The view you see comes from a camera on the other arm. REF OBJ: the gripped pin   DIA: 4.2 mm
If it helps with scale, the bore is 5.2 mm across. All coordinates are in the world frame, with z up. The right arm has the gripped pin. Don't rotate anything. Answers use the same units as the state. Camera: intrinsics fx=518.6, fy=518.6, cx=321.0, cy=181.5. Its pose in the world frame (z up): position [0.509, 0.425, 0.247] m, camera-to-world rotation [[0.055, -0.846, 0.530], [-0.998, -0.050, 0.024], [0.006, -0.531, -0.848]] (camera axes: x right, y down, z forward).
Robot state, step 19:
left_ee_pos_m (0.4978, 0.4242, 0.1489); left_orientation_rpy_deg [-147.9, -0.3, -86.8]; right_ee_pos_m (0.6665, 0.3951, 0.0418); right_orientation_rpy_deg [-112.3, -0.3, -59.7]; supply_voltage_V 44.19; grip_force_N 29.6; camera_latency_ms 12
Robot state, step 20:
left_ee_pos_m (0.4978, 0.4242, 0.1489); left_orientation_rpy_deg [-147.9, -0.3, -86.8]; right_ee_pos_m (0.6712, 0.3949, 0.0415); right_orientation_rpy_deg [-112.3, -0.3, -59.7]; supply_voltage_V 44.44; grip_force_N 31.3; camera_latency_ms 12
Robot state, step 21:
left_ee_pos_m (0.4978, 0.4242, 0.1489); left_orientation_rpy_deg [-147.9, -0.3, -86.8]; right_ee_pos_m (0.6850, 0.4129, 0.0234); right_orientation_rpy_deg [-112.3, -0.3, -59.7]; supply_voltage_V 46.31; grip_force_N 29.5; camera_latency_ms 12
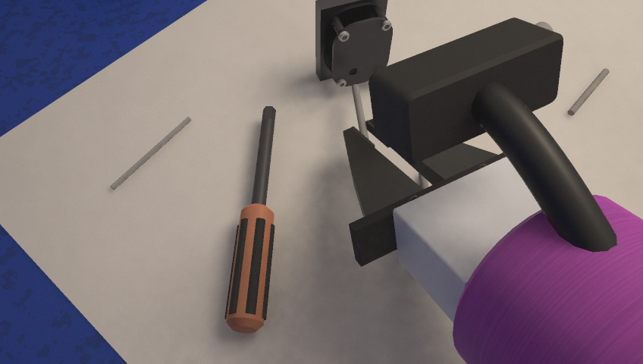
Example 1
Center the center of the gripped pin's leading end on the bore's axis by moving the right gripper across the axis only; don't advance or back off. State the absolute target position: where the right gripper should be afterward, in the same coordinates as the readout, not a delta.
(0.6862, 0.4101, 0.0250)

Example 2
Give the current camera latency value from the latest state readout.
12 ms

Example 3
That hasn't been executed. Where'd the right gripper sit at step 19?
(0.6665, 0.3951, 0.0418)

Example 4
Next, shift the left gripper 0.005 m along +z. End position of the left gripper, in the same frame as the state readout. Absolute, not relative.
(0.4978, 0.4242, 0.1539)
